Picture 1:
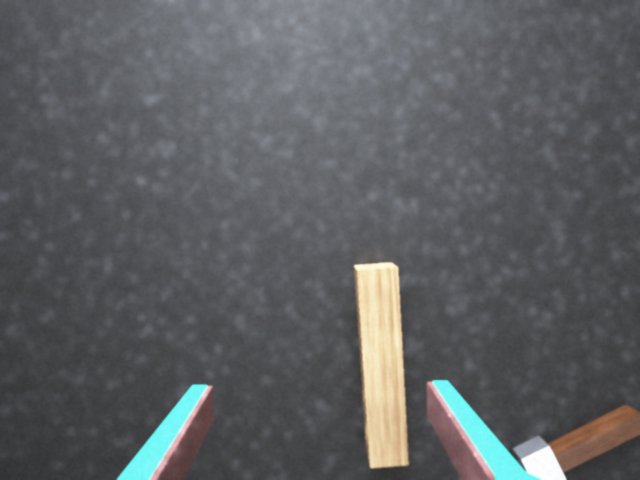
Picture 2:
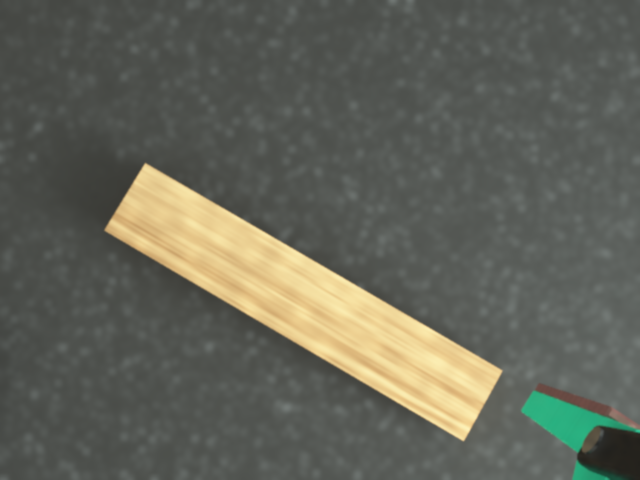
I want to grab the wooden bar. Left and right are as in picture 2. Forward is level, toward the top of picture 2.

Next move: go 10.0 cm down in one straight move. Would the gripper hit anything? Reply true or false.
false
